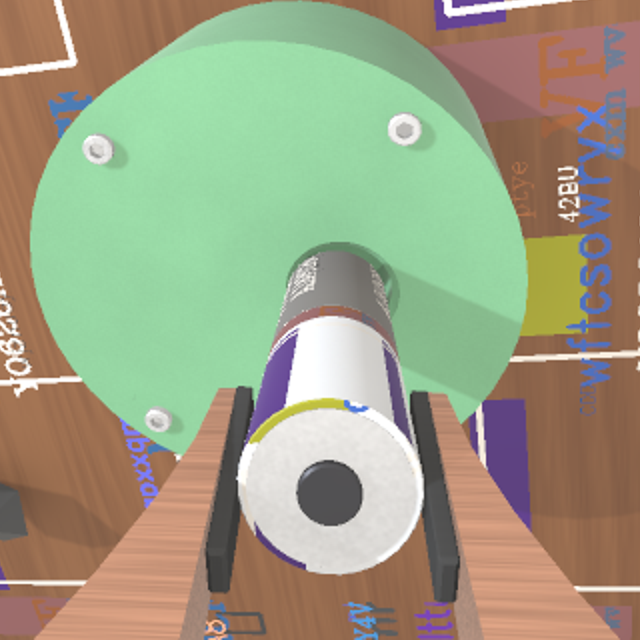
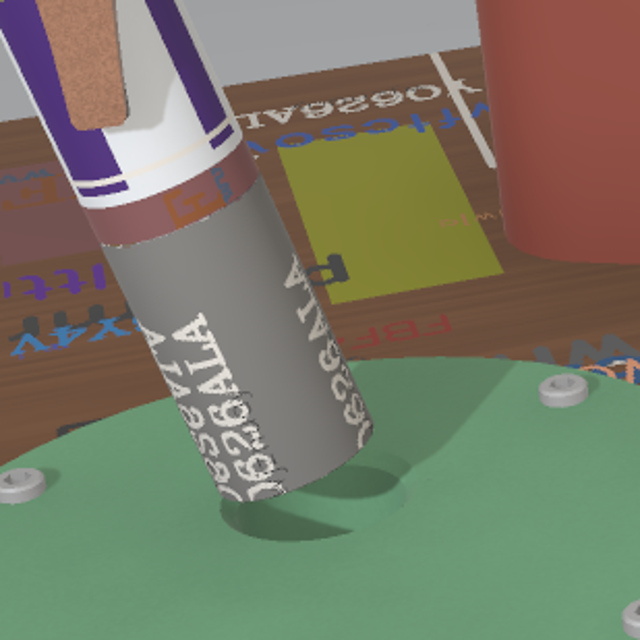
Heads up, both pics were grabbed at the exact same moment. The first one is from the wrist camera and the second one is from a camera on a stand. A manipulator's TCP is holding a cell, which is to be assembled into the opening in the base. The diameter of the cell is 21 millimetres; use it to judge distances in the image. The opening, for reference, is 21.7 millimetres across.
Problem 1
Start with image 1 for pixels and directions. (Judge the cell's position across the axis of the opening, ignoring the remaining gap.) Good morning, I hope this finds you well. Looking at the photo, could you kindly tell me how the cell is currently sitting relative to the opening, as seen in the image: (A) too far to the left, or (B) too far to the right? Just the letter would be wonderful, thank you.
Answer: A

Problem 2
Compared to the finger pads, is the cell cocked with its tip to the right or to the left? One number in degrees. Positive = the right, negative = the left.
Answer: 1.0

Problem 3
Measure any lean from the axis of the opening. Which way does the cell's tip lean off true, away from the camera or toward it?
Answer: Away

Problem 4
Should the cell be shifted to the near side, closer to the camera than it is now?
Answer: No

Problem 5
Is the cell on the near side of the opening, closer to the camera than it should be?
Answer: Yes
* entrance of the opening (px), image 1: (342, 292)
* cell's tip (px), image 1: (335, 298)
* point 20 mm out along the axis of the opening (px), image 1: (335, 347)
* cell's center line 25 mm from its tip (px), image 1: (334, 342)
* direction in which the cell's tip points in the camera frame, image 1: [0.08, -0.11, 0.99]
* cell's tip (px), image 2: (297, 458)
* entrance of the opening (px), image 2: (319, 493)
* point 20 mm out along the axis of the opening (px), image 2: (297, 352)
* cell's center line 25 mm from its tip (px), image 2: (217, 288)
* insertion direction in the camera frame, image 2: [0.05, 0.92, 0.38]
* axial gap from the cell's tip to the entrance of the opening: 6 mm
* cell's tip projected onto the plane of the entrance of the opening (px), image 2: (303, 498)
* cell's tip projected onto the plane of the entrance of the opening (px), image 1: (337, 284)

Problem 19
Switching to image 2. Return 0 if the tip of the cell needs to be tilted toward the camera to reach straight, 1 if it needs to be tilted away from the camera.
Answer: 1

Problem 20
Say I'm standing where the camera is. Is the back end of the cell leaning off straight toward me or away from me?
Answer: Away

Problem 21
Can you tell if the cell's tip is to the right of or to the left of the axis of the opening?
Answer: left
